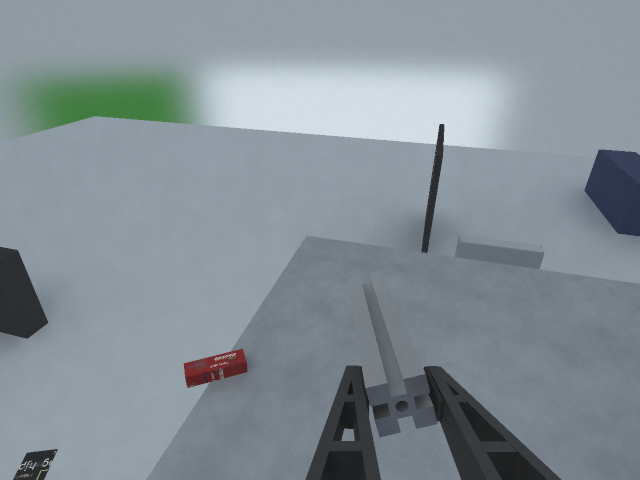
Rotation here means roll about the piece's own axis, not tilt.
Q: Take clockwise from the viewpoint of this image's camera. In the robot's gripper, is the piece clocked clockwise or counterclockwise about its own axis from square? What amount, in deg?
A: Counterclockwise, 16 deg
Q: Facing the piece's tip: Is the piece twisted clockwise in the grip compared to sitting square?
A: Yes
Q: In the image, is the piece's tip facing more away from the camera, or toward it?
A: Away
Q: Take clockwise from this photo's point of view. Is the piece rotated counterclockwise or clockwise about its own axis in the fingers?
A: Counterclockwise
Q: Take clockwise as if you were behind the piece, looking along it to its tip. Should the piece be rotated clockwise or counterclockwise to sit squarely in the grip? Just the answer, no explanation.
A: Clockwise
